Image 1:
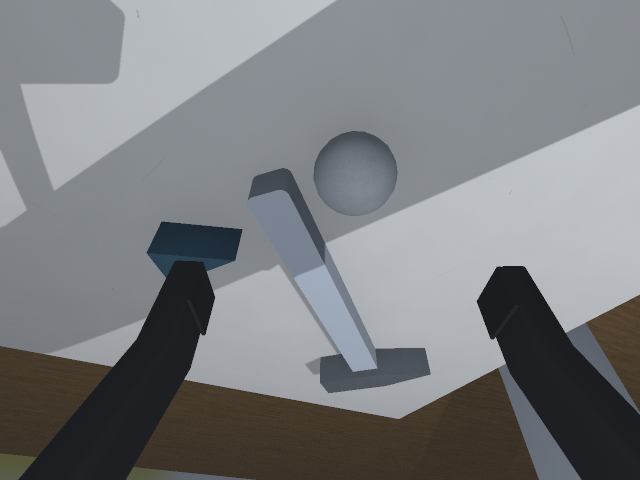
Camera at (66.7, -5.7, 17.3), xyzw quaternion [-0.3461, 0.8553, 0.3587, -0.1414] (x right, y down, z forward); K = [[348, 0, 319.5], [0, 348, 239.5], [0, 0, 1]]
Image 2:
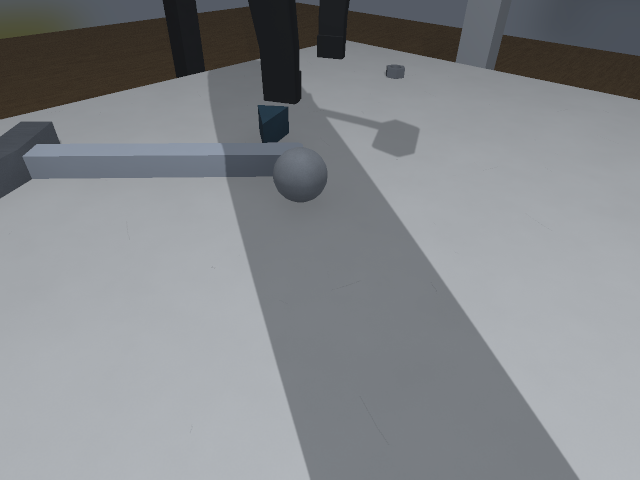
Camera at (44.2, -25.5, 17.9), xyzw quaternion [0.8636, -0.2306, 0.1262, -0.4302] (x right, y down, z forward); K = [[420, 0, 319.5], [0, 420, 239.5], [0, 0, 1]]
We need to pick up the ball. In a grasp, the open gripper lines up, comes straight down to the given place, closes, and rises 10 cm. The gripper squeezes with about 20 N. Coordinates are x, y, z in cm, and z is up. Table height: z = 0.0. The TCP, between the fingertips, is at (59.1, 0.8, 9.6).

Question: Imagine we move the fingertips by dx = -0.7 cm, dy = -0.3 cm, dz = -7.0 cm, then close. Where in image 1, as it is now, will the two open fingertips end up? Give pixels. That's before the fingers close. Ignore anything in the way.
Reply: (256, 172) and (452, 176)

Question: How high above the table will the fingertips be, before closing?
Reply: 2.6 cm

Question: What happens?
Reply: It's held firmly, and lifts cleanly.

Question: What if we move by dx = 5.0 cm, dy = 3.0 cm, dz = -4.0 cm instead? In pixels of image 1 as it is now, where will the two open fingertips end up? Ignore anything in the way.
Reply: (85, 183) and (326, 187)

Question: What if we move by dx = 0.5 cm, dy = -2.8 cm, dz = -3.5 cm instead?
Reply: (259, 169) and (518, 174)

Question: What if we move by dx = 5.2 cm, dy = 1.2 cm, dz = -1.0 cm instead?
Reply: (54, 201) and (362, 206)

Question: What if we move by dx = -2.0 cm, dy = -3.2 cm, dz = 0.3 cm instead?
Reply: (311, 272) and (607, 276)

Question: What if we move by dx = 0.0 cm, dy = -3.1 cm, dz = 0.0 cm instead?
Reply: (262, 236) and (578, 241)
